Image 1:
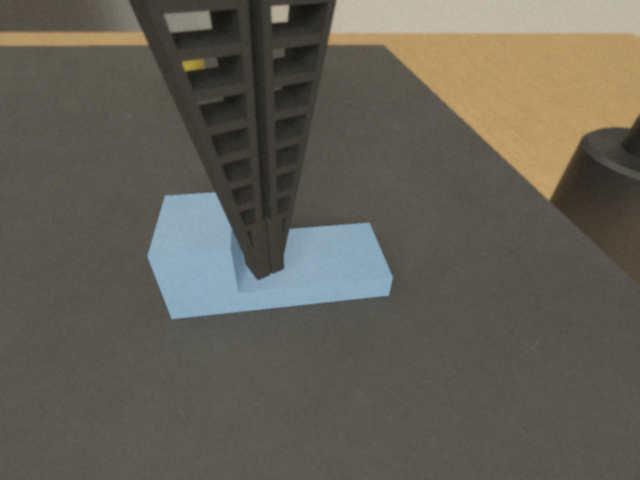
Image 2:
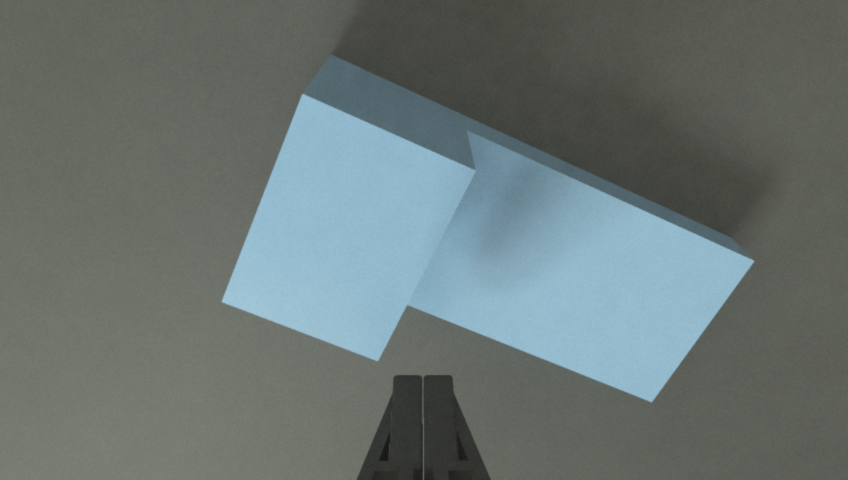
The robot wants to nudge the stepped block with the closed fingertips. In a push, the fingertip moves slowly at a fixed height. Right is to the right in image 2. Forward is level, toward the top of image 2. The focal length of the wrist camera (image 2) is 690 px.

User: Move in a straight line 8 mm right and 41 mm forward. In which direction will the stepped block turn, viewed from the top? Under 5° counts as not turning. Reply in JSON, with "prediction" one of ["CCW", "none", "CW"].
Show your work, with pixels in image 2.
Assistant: The push goes from (423, 397) to (470, 195).
In image 2, it goes mostly up.
The center of mass is at (449, 230). Projected to the push's height, it's at (454, 273).
The push's line passes through the center of mass.
Pushing up, through the center of mass, slides it with almost no turn.
Answer: {"prediction": "none"}
